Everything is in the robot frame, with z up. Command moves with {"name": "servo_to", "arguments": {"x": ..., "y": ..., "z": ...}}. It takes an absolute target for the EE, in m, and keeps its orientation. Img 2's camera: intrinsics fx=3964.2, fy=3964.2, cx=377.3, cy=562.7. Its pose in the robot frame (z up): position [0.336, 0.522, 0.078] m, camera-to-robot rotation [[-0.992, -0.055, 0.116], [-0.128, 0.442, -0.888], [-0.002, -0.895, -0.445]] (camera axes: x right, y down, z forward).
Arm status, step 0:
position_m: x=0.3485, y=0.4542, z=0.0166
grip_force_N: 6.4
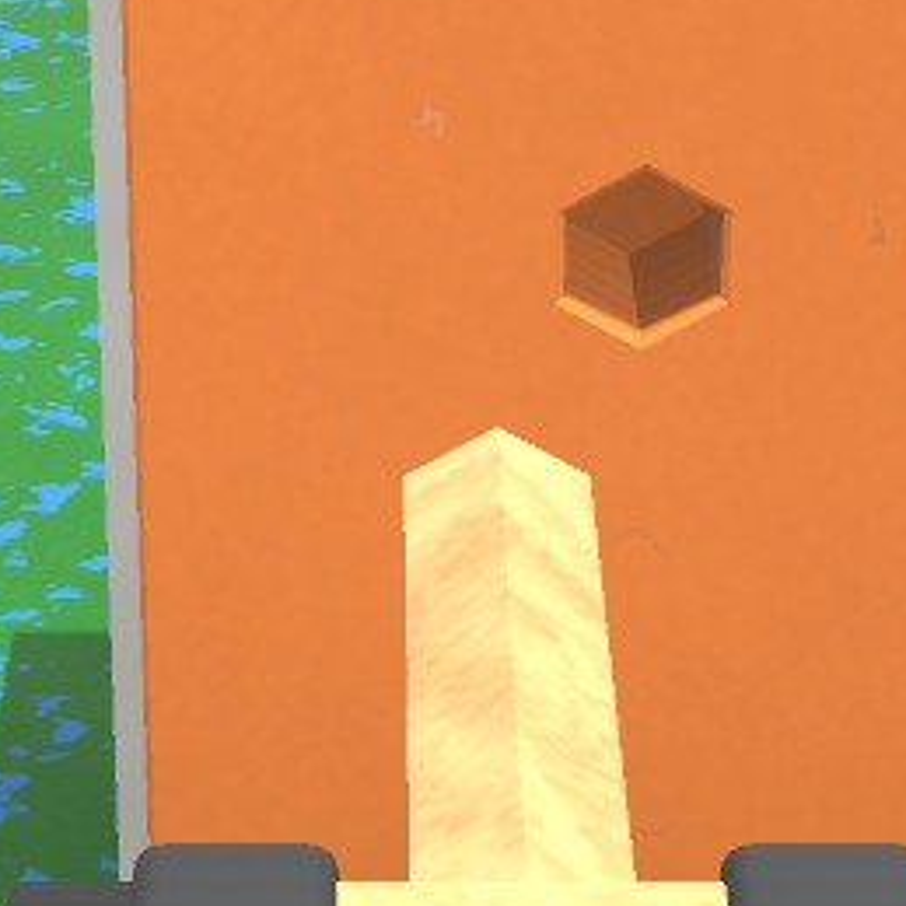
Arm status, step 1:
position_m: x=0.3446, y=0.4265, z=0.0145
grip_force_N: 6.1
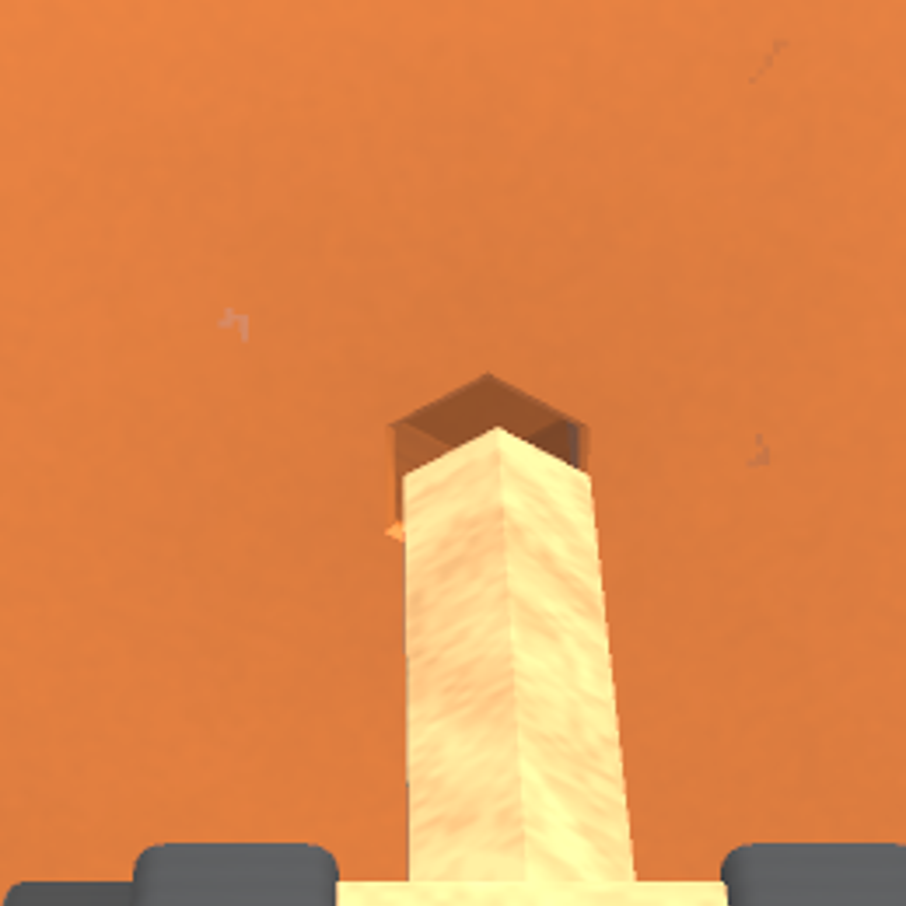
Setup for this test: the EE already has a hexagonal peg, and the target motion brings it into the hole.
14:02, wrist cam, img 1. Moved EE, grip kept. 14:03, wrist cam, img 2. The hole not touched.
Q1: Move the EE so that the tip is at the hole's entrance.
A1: {"name": "servo_to", "arguments": {"x": 0.3454, "y": 0.4216, "z": 0.0139}}

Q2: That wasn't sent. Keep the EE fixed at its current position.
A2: {"name": "servo_to", "arguments": {"x": 0.3446, "y": 0.4265, "z": 0.0145}}

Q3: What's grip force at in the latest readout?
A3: 6.1 N
